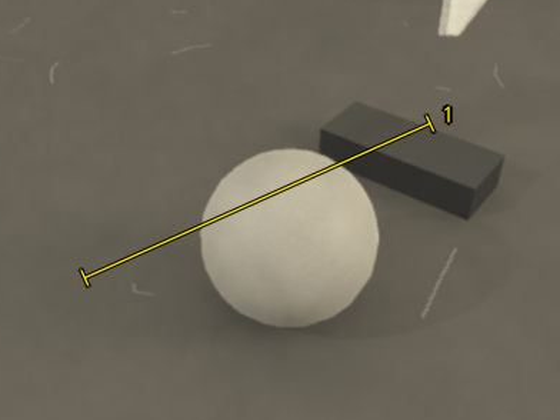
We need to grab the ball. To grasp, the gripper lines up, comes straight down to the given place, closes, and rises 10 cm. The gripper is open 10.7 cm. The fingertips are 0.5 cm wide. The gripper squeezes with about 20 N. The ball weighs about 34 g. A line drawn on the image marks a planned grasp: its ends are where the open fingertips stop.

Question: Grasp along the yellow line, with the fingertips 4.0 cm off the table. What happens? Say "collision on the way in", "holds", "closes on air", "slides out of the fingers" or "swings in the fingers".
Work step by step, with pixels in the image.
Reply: Open fingertips: (84, 277) and (430, 123)
Way in: clear.
The fingers overlap it by 0.7 cm from their tips.
They meet a corner or a slope.
That's too steep for friction to hold.
Answer: slides out of the fingers
